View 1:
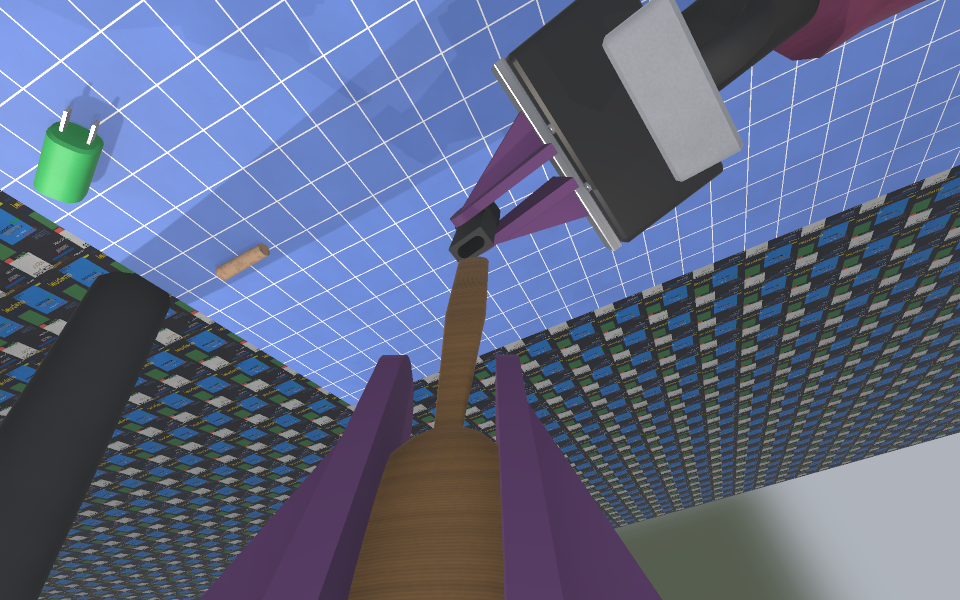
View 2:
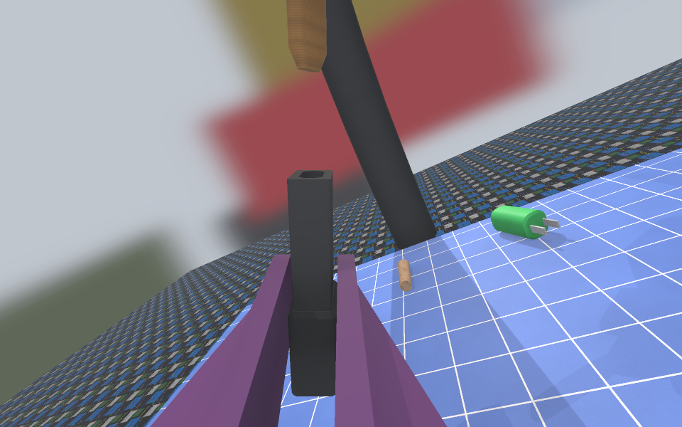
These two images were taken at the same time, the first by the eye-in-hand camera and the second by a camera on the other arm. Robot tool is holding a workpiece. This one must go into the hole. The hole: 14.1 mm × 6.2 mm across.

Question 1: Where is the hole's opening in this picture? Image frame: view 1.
(470, 247)

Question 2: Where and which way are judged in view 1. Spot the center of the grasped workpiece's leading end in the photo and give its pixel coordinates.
(473, 260)

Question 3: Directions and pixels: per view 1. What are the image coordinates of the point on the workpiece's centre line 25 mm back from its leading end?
(470, 283)

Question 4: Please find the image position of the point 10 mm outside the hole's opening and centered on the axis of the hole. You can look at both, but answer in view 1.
(469, 254)

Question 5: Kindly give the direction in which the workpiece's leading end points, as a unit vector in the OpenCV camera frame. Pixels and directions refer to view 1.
[0.04, -0.41, 0.91]

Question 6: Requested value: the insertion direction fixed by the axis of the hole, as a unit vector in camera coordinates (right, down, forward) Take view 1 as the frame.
[0.07, -0.43, 0.90]

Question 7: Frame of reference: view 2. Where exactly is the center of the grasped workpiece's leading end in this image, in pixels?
(309, 70)

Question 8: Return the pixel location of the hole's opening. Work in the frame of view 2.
(312, 174)

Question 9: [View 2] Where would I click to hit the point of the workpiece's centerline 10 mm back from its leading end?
(307, 21)

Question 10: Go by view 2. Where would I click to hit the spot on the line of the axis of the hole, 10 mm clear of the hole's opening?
(311, 136)

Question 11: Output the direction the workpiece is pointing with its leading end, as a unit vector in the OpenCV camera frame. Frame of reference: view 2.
[0.00, 0.96, 0.30]

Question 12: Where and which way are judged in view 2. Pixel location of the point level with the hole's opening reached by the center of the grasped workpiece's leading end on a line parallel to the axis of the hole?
(311, 176)

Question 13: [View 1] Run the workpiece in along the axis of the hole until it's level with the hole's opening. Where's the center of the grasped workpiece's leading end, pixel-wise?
(478, 241)

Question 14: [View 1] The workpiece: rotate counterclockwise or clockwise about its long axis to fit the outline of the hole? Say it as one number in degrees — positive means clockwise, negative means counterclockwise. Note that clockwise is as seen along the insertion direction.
-29

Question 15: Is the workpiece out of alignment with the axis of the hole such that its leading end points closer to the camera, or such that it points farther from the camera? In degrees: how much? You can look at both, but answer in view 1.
2° farther

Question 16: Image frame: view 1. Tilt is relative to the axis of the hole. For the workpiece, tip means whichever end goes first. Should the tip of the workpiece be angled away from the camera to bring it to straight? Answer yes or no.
no

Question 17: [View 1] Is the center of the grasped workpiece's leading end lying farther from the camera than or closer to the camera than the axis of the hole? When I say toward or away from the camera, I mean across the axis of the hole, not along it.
Closer

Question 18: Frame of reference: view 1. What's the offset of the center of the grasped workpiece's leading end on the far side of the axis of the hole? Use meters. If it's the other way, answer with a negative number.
-0.0036
